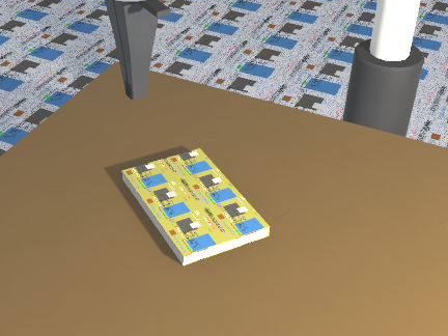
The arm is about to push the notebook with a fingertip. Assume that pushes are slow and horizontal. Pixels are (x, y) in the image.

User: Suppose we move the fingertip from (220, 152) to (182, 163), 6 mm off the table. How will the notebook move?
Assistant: It slides, and turns counterclockwise by about 15° (seen from above).
